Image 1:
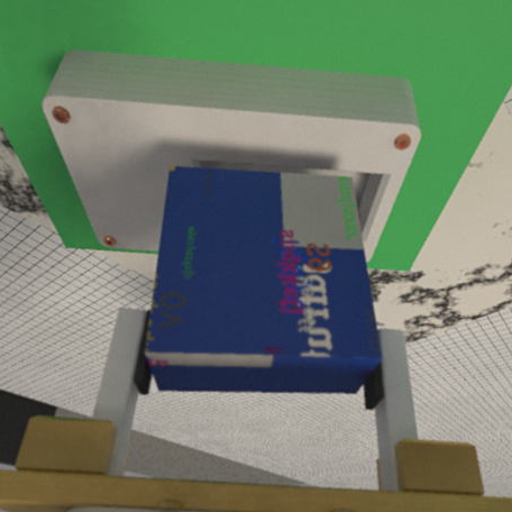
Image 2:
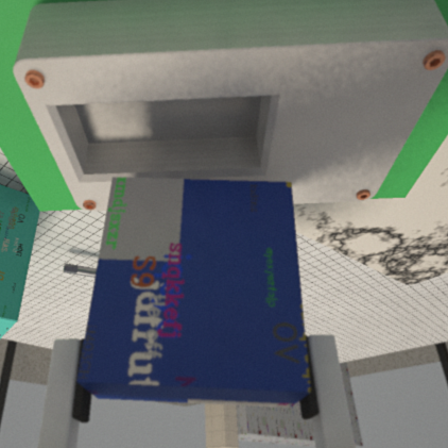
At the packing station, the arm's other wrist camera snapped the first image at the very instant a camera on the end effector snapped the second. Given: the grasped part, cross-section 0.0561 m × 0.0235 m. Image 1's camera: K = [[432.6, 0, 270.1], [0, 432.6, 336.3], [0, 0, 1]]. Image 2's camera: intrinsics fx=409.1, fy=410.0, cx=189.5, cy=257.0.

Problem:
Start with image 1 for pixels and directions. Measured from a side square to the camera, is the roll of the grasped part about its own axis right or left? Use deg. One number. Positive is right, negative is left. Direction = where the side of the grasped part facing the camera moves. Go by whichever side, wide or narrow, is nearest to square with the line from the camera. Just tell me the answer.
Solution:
5
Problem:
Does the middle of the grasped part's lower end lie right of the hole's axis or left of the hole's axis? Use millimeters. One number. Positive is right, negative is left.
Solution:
-9.7
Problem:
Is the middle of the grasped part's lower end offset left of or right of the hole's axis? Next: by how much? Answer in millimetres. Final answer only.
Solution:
left, 9.7 mm
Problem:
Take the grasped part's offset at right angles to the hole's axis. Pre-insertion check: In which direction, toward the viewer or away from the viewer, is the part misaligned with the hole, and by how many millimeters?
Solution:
Toward the viewer, 14.3 mm
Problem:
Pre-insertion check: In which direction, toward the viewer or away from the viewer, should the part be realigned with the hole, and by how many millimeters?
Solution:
Away from the viewer, 14.3 mm
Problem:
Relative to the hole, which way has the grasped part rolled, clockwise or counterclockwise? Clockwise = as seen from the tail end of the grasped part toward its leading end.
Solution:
clockwise
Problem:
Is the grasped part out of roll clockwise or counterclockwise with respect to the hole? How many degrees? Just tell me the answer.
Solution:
clockwise, 2°
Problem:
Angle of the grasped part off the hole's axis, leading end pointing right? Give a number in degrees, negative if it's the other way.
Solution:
-3
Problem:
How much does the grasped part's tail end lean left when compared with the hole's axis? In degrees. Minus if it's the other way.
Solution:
-3
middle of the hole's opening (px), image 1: (287, 205)
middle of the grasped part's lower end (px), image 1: (260, 200)
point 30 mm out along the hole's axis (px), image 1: (286, 269)
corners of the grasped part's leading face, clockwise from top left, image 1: (169, 165), (352, 176), (335, 229), (177, 221)
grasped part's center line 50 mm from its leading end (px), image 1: (262, 331)
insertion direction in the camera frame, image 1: [0.04, -0.87, 0.49]
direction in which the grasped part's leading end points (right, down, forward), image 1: [-0.02, -0.87, 0.49]
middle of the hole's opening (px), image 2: (167, 143)
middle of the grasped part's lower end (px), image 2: (200, 201)
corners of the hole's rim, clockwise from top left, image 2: (54, 110), (272, 100), (260, 171), (83, 178)
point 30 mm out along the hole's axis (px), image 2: (165, 220)
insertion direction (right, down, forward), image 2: [-0.01, -0.88, 0.48]
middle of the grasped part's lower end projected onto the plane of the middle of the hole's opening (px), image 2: (200, 171)
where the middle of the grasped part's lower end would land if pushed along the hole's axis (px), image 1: (261, 172)
